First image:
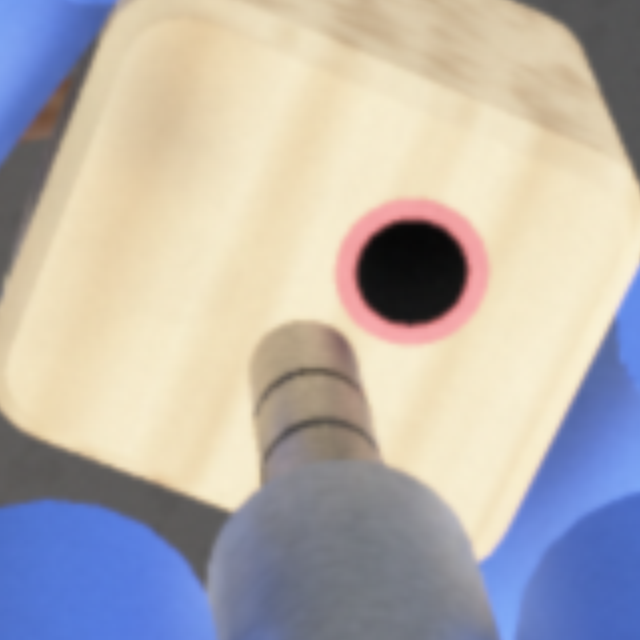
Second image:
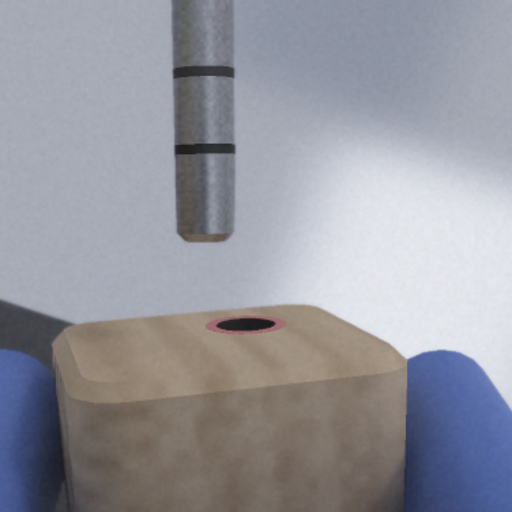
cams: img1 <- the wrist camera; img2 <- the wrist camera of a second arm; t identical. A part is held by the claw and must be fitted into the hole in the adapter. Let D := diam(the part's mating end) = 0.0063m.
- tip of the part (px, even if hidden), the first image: (302, 367)
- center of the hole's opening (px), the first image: (411, 272)
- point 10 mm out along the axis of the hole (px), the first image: (419, 331)
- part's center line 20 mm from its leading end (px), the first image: (327, 502)
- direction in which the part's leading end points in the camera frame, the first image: [-0.08, -0.43, 0.90]
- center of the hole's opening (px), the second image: (245, 324)
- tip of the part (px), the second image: (206, 241)
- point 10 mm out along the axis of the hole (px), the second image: (243, 239)
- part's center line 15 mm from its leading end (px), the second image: (203, 94)
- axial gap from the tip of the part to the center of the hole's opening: 11 mm
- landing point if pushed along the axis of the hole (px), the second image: (210, 337)
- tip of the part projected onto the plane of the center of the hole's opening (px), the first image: (301, 303)
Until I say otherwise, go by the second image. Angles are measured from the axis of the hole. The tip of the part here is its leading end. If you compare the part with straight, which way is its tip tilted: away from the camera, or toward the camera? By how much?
Toward the camera, 3 degrees
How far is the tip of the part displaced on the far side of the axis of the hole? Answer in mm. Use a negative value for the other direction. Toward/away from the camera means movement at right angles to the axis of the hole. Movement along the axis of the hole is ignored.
-6
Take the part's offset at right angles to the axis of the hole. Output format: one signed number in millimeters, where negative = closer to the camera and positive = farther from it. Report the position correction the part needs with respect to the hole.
6
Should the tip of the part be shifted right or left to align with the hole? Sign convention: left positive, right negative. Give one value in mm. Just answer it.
-4
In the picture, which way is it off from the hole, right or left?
left
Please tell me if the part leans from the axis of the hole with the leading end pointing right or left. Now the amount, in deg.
1° left
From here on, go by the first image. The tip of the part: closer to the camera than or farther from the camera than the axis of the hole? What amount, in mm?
1 mm farther
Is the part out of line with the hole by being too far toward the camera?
No
